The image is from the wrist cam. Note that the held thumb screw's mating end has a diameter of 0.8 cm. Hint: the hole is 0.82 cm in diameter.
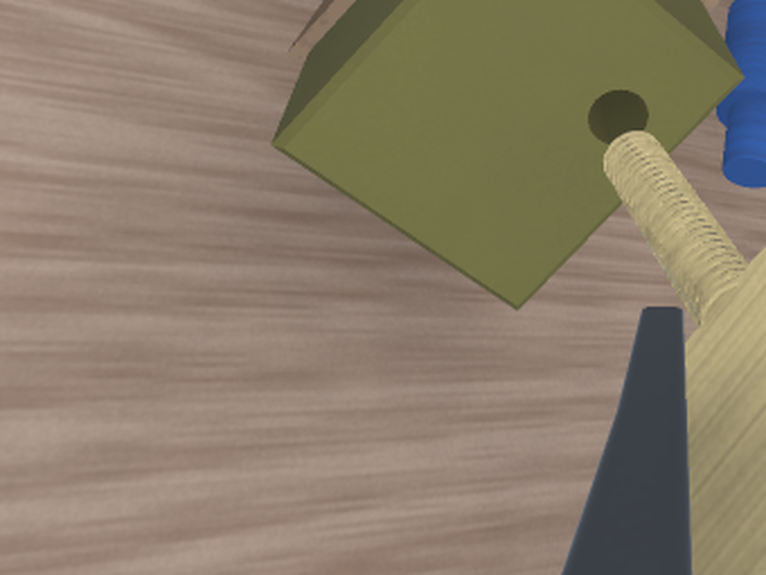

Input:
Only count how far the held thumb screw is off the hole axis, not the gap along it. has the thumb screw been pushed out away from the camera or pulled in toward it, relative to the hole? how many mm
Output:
pushed out away from the camera, 1.6 mm

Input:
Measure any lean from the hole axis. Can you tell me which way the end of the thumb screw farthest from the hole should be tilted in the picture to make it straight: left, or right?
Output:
Left

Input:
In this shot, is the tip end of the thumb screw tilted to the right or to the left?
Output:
It's tilted to the left.

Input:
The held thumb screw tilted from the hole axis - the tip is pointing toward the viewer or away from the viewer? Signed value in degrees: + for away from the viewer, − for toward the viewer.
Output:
-5

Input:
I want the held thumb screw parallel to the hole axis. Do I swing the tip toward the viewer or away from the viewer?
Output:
Away

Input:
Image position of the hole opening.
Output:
[618, 117]

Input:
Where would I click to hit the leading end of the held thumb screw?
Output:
[631, 157]

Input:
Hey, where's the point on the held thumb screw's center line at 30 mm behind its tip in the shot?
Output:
[729, 305]

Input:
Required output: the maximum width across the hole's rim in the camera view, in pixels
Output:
61 px

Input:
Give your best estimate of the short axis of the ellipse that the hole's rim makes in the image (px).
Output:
54 px

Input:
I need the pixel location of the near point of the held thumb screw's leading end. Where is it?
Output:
[625, 132]

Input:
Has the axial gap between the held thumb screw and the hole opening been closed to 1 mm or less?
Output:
No

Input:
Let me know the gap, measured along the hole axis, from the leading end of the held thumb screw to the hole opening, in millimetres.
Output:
8.1 mm

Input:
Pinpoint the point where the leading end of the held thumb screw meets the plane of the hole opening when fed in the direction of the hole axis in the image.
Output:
[623, 127]

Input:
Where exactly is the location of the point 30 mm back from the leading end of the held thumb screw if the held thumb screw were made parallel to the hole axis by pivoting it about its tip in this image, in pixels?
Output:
[672, 307]
